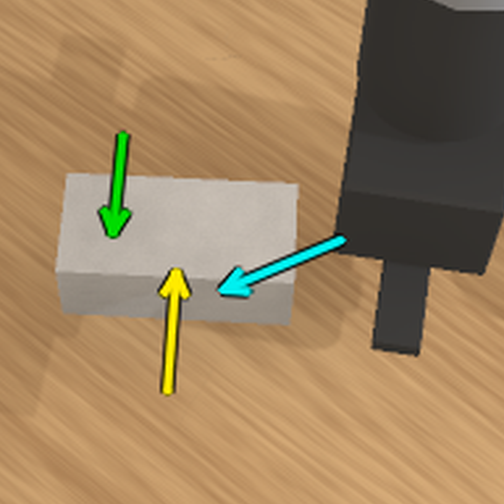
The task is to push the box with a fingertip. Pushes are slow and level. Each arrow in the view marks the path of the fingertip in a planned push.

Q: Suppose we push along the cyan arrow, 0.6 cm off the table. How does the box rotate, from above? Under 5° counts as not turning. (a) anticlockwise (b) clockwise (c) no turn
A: b
